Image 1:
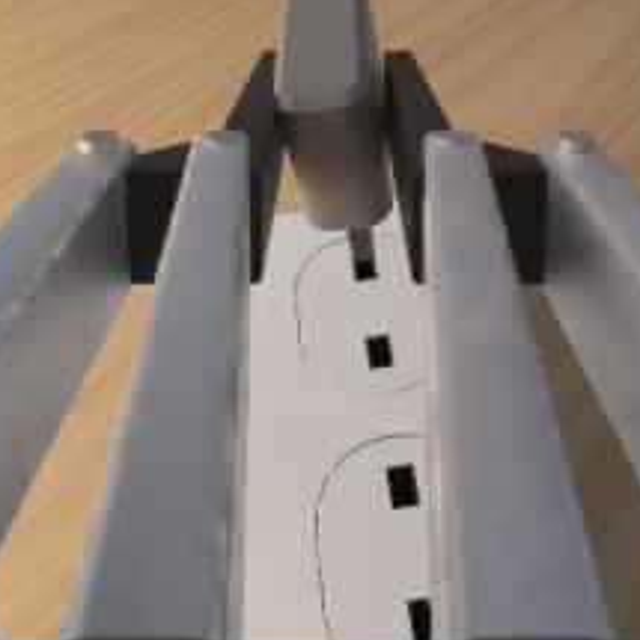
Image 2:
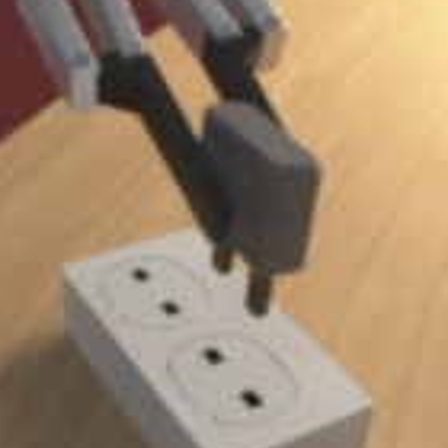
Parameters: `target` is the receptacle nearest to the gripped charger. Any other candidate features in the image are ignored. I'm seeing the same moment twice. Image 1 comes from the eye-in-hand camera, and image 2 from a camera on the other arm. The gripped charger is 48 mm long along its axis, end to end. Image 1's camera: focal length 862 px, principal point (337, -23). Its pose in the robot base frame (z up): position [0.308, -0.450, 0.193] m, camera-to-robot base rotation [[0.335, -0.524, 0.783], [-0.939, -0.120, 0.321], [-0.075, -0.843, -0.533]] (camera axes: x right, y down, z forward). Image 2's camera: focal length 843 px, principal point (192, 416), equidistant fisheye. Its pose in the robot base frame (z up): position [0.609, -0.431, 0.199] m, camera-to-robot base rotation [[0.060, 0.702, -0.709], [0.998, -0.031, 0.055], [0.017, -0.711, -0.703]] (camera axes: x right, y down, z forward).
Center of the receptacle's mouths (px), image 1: (371, 307)
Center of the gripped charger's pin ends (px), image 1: (362, 204)
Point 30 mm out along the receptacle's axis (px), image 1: (363, 213)
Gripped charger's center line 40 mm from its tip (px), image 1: (328, 51)
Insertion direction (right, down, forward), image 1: [0.07, 0.84, 0.53]
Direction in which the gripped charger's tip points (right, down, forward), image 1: [0.17, 0.82, 0.55]
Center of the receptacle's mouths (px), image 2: (231, 377)
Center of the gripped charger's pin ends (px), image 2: (237, 290)
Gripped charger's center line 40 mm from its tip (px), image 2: (257, 158)
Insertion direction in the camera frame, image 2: [-0.02, 0.71, 0.70]
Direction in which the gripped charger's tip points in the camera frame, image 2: [-0.09, 0.75, 0.66]
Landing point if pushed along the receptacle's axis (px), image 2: (231, 377)
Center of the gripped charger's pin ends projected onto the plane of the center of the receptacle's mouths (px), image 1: (371, 306)
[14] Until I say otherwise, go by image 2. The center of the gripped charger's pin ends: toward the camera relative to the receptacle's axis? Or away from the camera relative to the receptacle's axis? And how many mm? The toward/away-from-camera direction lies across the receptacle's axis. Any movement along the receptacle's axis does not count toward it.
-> Toward, 0.1 mm
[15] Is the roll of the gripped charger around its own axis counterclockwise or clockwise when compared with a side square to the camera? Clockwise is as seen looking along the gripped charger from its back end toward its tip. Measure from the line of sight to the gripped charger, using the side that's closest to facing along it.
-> Counterclockwise
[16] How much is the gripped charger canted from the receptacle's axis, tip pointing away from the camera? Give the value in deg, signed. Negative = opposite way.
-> -4
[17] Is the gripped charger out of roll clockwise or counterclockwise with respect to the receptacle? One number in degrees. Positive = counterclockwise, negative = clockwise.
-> -7
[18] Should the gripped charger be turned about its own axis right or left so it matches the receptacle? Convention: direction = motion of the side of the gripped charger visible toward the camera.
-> Right
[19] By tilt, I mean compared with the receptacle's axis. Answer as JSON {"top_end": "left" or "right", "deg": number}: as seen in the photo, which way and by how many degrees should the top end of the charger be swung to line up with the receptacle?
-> {"top_end": "left", "deg": 4}
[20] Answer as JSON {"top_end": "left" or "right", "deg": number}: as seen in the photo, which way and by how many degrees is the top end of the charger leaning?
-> {"top_end": "right", "deg": 4}
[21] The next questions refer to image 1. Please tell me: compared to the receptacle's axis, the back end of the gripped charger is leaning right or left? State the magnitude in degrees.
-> Left, 5 deg
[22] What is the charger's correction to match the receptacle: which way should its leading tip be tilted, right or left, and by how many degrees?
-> Left, 5 degrees
